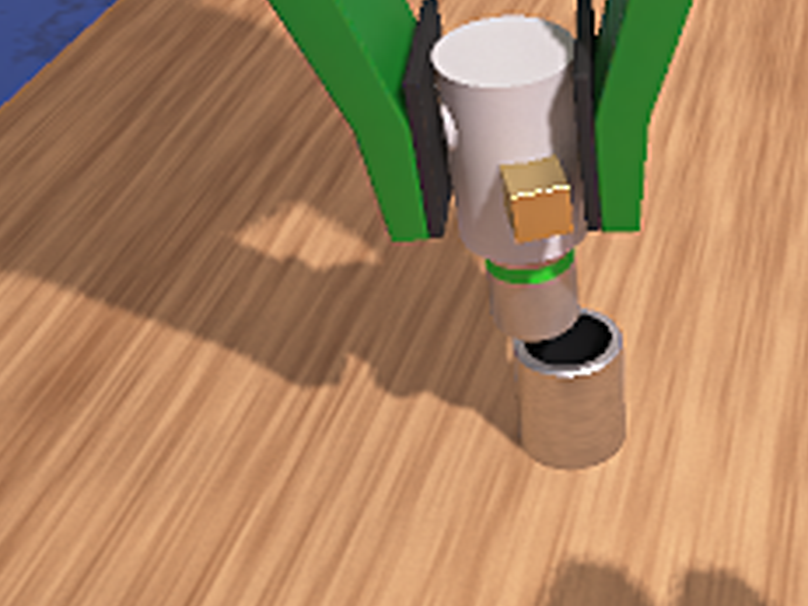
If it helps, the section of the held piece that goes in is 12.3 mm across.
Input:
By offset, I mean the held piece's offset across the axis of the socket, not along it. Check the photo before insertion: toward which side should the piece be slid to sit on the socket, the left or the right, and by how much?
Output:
The right, 4 mm
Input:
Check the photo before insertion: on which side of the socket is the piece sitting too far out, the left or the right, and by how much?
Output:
The left, 4 mm
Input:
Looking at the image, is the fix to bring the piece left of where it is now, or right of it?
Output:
The fix is to bring it right.
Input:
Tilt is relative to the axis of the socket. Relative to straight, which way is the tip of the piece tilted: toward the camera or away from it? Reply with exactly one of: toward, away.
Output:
away
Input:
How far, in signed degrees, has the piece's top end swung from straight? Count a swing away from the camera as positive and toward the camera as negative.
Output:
-2°
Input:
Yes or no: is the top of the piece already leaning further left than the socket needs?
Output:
yes
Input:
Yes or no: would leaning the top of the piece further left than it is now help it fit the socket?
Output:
no
